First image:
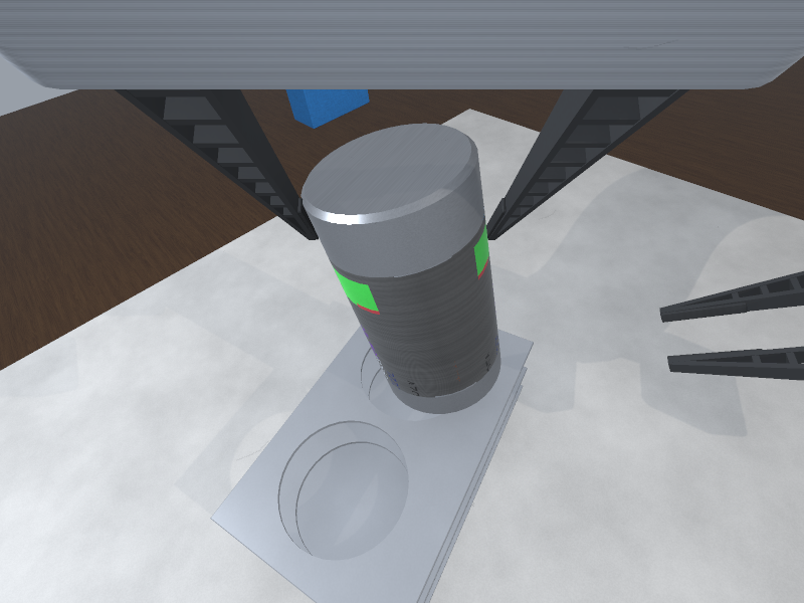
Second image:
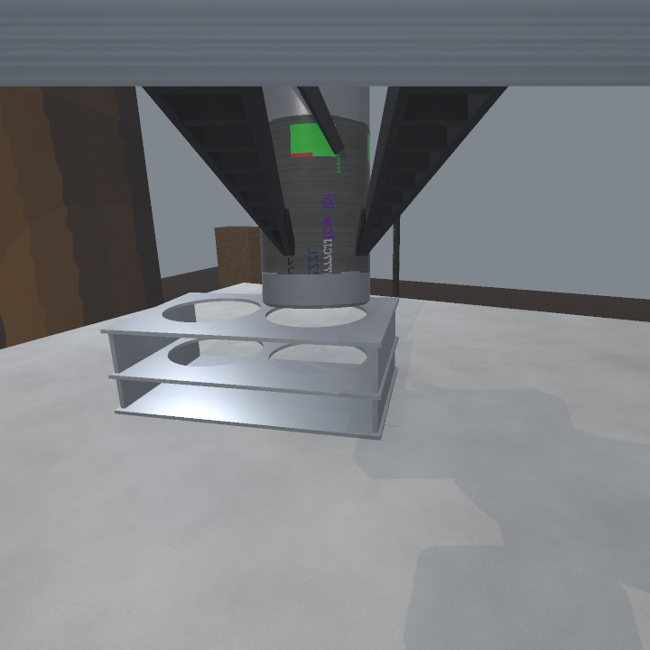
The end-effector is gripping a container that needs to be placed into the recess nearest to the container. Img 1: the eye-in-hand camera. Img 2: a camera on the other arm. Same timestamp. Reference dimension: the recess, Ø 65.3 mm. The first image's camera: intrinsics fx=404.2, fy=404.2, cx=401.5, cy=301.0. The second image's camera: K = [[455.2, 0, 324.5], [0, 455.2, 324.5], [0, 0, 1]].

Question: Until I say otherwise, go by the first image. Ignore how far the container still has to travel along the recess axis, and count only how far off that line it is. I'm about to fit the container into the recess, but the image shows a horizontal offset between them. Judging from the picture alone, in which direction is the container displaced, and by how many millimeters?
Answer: Right, 16.1 mm.
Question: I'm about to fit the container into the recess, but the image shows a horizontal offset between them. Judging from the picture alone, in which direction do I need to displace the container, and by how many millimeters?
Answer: Left, 16.1 mm.
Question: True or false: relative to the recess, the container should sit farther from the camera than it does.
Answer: True
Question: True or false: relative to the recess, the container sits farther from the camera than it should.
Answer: False
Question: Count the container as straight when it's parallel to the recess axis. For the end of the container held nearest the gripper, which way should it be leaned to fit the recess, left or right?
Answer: right
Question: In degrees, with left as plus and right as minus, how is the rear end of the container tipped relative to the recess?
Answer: +7.7°
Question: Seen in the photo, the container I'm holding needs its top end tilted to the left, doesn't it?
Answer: No
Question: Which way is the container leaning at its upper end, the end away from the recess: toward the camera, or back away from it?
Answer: Back away from it
